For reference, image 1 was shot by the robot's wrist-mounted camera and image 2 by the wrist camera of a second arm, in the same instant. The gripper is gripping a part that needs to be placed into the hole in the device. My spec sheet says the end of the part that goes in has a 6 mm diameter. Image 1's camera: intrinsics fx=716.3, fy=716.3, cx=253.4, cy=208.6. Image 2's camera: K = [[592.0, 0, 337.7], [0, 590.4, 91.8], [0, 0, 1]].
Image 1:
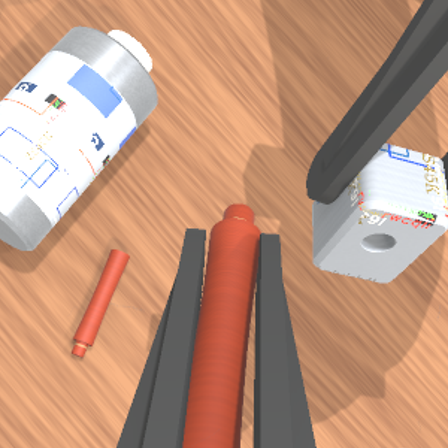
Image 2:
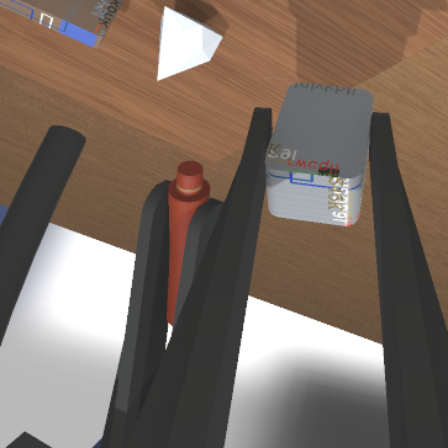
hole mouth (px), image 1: (378,243)
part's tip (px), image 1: (239,214)
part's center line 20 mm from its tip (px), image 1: (228,295)
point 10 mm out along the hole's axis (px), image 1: (381,286)
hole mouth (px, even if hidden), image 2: (315,182)
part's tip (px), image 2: (190,168)
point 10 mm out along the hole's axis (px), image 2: (315,210)
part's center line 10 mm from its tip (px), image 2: (188,200)
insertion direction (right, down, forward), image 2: [0.02, -0.76, -0.64]
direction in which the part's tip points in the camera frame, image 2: [0.16, -0.85, -0.50]
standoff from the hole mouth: 0.07 cm
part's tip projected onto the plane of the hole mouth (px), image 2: (189,166)
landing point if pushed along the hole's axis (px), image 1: (239,211)
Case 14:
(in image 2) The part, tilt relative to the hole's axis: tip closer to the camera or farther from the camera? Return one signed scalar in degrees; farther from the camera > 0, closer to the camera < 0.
7.9
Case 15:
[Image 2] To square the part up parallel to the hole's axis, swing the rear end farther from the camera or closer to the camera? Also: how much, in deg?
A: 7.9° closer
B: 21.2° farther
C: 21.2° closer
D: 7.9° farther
D
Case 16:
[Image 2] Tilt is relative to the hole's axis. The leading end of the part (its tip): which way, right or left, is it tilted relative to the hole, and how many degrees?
Right, 9.2°
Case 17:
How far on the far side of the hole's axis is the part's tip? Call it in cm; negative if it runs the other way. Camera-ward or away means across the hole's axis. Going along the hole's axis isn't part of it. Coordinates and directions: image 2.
0.98
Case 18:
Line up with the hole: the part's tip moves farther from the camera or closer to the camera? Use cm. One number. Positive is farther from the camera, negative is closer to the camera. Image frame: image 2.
-0.98
